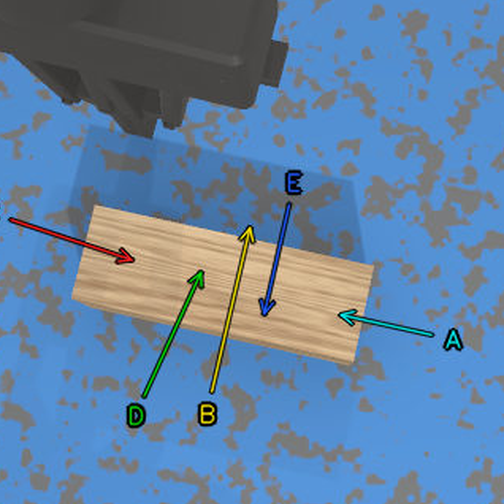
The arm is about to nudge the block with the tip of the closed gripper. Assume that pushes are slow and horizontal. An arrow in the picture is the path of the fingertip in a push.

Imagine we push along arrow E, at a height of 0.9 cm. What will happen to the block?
It slides, and turns clockwise by about 20° (seen from above).
